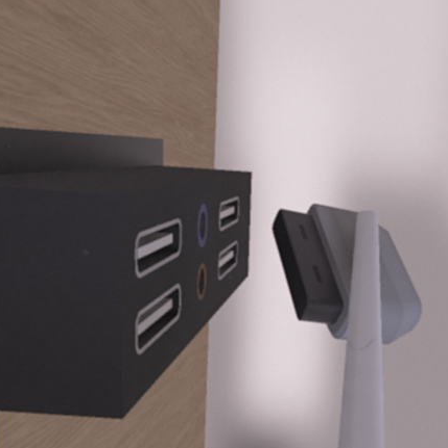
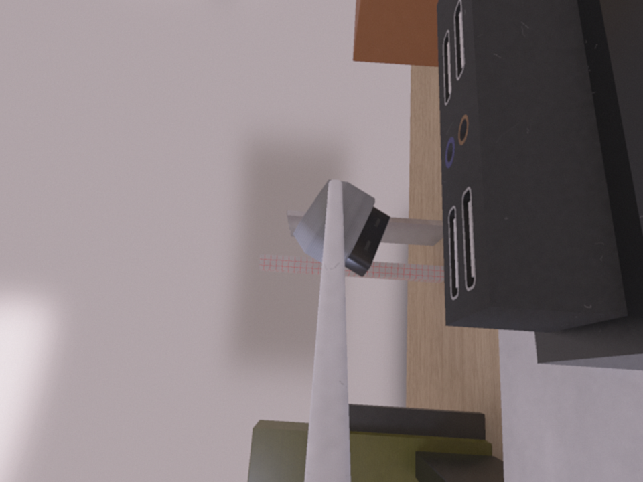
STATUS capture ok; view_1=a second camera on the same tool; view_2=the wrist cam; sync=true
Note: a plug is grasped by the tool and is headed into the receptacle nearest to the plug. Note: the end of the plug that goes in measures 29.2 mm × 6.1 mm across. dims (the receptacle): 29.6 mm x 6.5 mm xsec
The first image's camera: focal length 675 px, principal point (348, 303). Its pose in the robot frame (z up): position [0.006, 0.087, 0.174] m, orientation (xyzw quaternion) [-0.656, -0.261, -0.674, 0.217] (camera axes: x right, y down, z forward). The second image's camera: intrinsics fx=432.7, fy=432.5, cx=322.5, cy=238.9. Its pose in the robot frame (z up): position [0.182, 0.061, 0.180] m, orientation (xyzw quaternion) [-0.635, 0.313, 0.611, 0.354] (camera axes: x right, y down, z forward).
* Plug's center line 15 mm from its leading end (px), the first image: (355, 271)
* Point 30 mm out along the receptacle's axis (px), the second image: (361, 245)
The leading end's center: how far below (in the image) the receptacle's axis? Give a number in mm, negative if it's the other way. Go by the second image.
0
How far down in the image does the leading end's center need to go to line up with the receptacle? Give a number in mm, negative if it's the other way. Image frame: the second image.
0
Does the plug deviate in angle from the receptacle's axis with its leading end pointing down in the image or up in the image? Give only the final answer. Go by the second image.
Down
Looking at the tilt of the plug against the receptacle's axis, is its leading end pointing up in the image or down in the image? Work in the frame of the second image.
Down
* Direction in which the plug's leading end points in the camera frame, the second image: [0.86, 0.52, 0.02]
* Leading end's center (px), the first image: (288, 261)
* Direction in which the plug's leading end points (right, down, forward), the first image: [-0.88, -0.12, -0.46]
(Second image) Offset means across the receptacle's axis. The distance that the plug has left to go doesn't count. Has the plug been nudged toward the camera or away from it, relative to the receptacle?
Toward it
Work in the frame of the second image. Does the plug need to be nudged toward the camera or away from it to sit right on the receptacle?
Away from it
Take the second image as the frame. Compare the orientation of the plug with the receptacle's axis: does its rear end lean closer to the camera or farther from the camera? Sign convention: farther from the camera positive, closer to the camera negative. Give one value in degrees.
-1.2
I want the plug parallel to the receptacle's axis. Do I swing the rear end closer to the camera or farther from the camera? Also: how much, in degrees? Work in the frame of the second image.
1.2° farther
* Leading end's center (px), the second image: (377, 245)
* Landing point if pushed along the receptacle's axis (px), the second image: (454, 250)
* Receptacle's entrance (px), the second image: (453, 251)
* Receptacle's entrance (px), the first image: (160, 245)
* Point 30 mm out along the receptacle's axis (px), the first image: (313, 255)
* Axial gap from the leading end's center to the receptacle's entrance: 25 mm
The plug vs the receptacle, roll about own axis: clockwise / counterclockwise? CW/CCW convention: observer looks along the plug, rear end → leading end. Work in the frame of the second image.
Counterclockwise
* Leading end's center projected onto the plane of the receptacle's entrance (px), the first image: (160, 252)
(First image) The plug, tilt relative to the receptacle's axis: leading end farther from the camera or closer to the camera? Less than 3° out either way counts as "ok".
Closer
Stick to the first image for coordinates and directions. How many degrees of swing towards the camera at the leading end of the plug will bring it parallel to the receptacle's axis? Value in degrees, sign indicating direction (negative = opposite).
-26.9
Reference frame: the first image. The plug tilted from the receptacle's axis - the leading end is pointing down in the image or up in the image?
Up
